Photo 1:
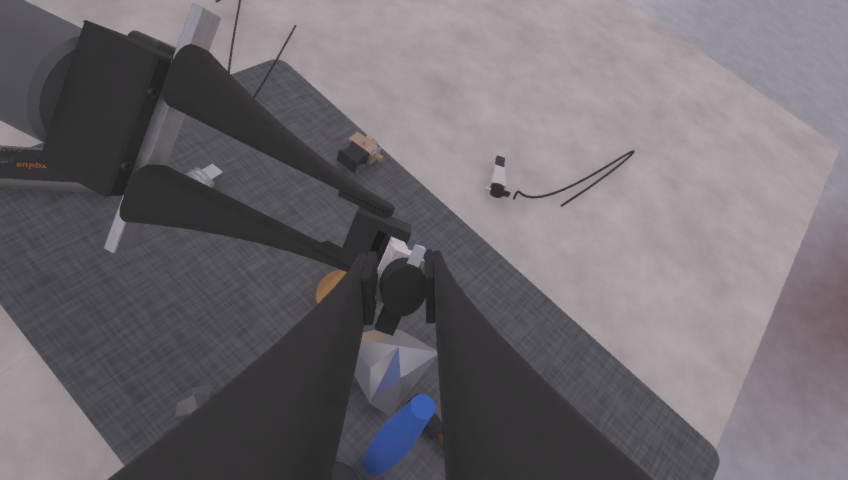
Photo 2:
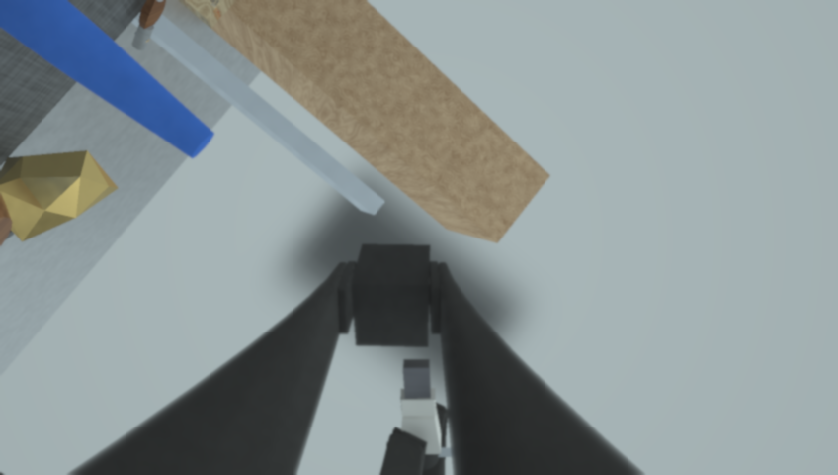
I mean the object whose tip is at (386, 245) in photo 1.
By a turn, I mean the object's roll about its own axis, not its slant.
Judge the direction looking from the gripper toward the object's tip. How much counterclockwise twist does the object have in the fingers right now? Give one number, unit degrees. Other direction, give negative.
-25
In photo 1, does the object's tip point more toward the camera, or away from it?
Away
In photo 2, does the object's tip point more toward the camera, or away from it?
Toward
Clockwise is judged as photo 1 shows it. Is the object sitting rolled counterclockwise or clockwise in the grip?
Clockwise
